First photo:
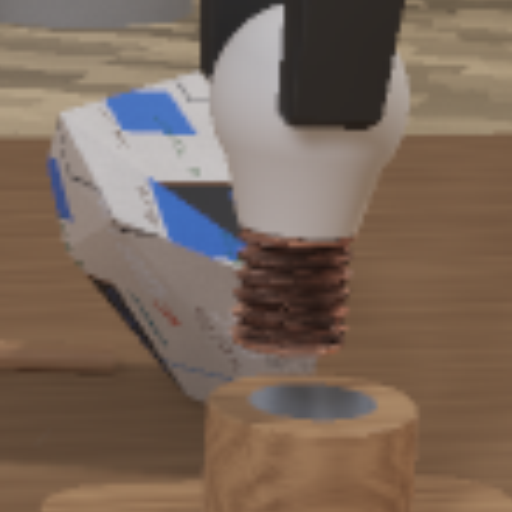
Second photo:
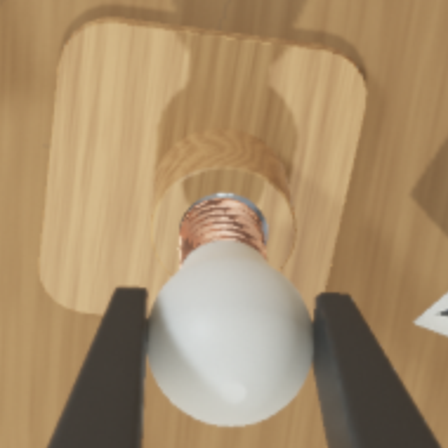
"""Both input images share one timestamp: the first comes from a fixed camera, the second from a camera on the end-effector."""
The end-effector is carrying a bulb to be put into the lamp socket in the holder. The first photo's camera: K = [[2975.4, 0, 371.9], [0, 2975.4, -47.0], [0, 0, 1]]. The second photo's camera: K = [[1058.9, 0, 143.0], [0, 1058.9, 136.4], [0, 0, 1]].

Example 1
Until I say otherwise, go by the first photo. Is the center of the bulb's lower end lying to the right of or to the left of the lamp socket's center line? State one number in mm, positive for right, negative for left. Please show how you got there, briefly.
Leading end at [286, 343], lamp socket at [312, 401]
Gap along the axis ≈ 7.5 mm
Pushed straight in, it lands at [283, 405]
Its miss has a component of 29.4 px left
Scale that way ≈ 8.47 px/mm
Offset = 29.4 / 8.47 = 3.5 mm
Answer: -3.5

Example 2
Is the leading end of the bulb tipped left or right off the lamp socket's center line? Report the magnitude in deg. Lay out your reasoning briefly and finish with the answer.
Leading end at [286, 343]
20 mm back along its center line: [302, 175]
If it were straight, that would be at [295, 176]
The difference has a component of 6.5 px right
At about 8.58 px/mm, that's 6.5 / 8.58 = 0.8 mm
Its back end leans asin(0.8 / 20) = 2° that way, so its leading end points left
Answer: left, 2°

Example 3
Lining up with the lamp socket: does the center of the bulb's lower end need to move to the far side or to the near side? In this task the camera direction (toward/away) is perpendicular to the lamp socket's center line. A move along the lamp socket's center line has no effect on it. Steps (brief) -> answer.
The first photo: leading end at [286, 343], lamp socket at [312, 401]
The second photo: leading end at [221, 233], lamp socket at [223, 233]
Let g be the gap along the axis, d the offset away from the first photo's camera, and s the offset to the right in the first photo
s ≈ -3.5 mm
In the first photo it looks 6.6 mm out along the axis: 0.96 g + 0.28 d = 6.6
In the second photo it looks -0.4 mm across the axis (right is positive): 0.89 d - 0.46 s = -0.4
Solving: g = 7.5 mm, d = -2.3 mm
Answer: far side

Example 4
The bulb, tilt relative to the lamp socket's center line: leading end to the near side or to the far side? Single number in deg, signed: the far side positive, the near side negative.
-2
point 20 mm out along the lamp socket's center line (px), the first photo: [322, 236]
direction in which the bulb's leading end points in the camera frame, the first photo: [-0.09, 0.99, 0.10]
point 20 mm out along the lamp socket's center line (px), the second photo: [227, 294]
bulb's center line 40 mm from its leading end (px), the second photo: [233, 390]
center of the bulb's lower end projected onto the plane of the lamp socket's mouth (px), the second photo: [219, 212]

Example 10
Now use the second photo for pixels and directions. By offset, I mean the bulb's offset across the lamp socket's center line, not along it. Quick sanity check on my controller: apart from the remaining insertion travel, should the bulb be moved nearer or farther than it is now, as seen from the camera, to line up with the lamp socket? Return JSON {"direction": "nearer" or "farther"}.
{"direction": "farther"}

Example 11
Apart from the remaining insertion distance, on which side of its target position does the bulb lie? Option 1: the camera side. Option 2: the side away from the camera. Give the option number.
1
